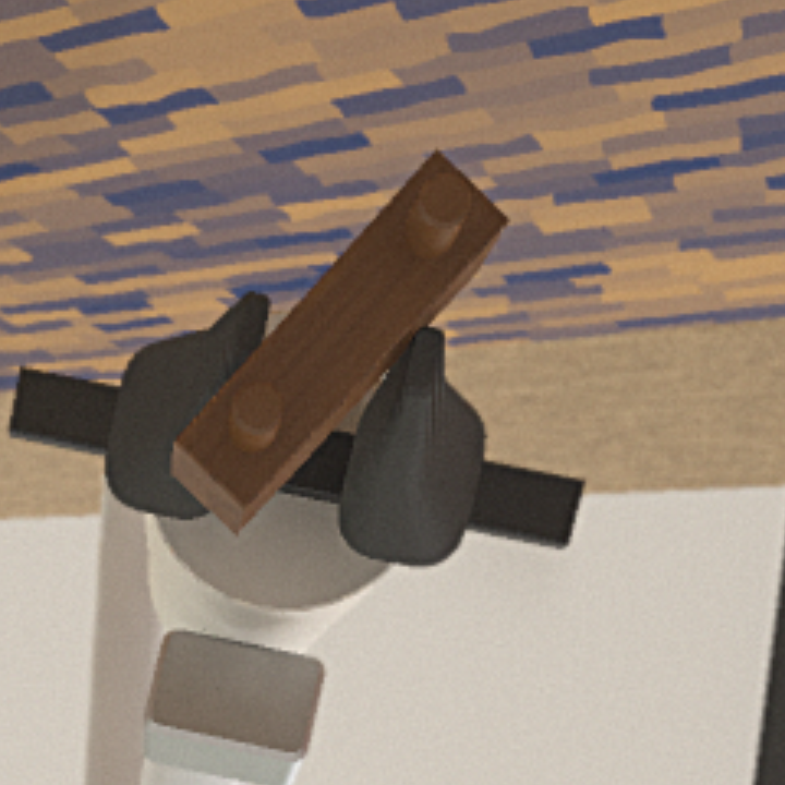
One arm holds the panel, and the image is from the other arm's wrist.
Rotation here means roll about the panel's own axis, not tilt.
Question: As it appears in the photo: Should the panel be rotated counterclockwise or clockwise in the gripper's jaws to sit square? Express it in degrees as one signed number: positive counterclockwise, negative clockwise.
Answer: 31
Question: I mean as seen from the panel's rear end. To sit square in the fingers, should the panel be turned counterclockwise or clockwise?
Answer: Clockwise
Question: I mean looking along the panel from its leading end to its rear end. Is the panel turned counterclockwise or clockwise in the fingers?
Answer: Clockwise
